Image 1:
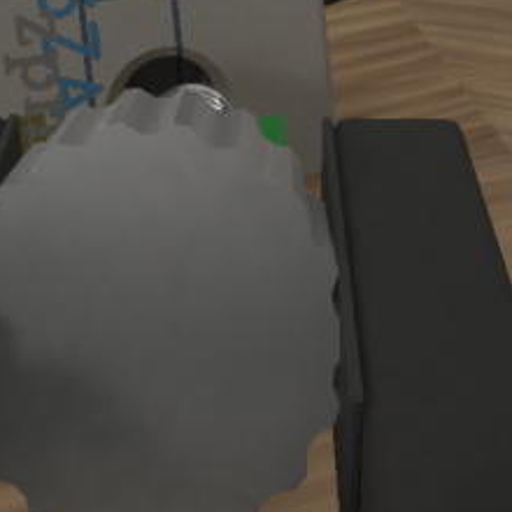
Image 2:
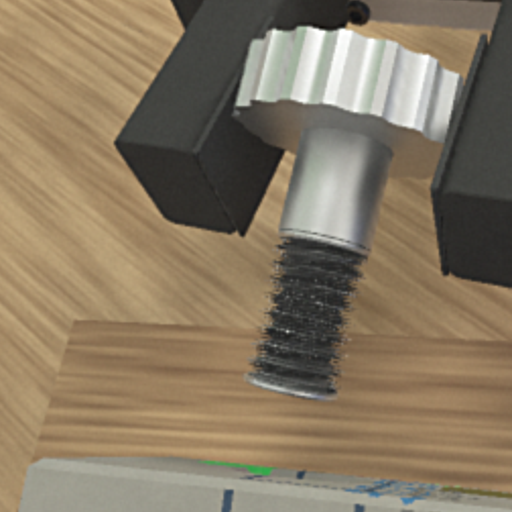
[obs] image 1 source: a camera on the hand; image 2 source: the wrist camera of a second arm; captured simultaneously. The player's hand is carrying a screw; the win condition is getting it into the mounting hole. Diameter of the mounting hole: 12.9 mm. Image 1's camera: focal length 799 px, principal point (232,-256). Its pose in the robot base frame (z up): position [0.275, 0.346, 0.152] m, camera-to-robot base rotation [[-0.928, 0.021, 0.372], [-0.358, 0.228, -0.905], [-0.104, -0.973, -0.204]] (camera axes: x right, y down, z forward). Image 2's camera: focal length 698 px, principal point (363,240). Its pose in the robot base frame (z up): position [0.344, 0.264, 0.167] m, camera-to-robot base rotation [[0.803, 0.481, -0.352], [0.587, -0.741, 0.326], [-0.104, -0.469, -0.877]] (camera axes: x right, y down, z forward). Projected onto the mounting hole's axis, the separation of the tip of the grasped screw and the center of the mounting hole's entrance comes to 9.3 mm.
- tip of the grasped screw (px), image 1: (192,133)
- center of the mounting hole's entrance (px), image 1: (169,110)
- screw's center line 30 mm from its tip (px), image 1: (160,268)
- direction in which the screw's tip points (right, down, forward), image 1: [0.04, 0.12, 0.99]
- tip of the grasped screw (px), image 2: (290,390)
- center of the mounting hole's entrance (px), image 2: (303,475)
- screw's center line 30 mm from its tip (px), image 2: (346,148)
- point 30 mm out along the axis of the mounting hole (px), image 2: (331,226)
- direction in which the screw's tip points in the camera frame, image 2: [-0.22, 0.97, -0.13]
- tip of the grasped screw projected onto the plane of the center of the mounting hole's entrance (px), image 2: (280,473)
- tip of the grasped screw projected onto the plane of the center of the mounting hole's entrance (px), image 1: (187,99)
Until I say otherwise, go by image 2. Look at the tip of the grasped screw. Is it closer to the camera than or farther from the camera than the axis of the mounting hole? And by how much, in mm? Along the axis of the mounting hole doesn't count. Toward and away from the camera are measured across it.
closer, 0.4 mm
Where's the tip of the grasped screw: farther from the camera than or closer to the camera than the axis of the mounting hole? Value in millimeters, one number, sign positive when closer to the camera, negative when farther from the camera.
0.4
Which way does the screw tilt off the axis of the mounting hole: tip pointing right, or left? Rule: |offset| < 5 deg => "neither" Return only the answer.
left
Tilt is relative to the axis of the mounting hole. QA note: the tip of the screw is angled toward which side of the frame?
Left
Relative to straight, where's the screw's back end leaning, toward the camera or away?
It's leaning toward the camera.
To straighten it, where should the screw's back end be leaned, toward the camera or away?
It should be leaned away from the camera.
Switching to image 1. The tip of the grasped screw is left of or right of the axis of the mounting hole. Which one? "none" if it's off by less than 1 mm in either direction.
right
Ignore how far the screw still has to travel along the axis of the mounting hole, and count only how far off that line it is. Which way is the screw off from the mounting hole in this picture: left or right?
right
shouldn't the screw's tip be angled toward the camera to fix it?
yes
